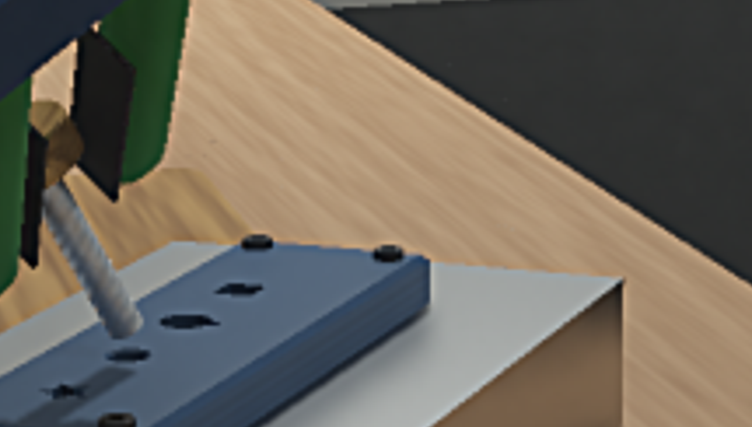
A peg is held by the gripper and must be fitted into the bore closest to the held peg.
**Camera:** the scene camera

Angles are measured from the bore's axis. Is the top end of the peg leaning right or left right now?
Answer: Left

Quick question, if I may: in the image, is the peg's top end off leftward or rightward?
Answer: It is off 24° leftward.

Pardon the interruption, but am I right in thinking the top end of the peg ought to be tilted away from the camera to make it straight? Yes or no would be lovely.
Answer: Yes

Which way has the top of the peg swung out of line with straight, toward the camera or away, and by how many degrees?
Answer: Toward the camera, 16°
